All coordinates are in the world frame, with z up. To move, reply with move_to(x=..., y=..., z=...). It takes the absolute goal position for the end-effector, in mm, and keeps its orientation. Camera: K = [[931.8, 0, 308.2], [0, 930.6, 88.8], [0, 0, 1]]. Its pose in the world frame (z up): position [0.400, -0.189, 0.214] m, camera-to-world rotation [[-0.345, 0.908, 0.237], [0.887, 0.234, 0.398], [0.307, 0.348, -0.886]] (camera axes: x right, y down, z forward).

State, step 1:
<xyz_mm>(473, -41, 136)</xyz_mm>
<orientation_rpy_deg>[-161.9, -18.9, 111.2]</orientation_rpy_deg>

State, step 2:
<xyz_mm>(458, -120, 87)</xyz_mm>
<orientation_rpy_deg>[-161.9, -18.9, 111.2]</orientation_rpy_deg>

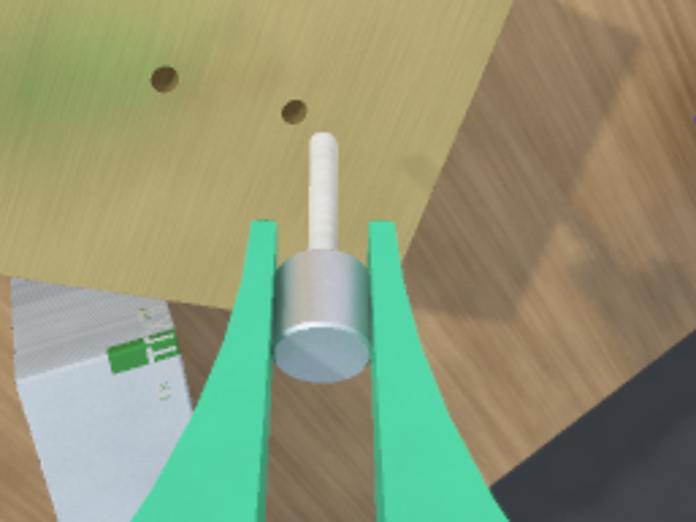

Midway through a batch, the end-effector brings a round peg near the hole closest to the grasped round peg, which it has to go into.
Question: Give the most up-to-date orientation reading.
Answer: [-161.9, -18.9, 111.2]
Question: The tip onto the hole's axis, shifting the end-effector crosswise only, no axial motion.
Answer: move_to(x=459, y=-119, z=87)
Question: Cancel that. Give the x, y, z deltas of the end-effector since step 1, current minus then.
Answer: (-15, -79, -49)
